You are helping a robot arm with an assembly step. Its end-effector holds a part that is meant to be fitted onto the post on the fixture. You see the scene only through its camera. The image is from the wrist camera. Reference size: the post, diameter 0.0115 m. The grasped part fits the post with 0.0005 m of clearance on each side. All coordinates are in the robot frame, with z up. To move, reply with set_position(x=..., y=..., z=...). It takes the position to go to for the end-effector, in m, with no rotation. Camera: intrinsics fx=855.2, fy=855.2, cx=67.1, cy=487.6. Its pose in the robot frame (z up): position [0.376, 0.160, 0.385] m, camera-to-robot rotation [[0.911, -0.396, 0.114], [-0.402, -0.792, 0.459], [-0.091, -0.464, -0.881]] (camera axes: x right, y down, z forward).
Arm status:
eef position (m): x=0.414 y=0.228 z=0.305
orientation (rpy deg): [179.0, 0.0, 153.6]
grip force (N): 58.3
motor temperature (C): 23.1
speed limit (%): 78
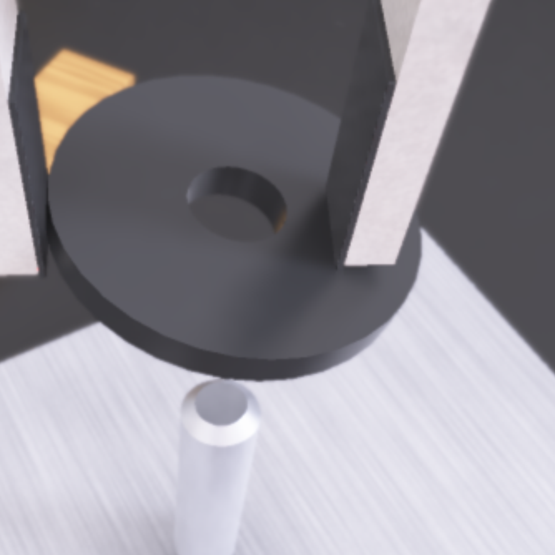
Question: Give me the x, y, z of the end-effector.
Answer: x=0.414 y=0.228 z=0.305

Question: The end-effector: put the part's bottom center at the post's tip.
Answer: set_position(x=0.409, y=0.217, z=0.284)
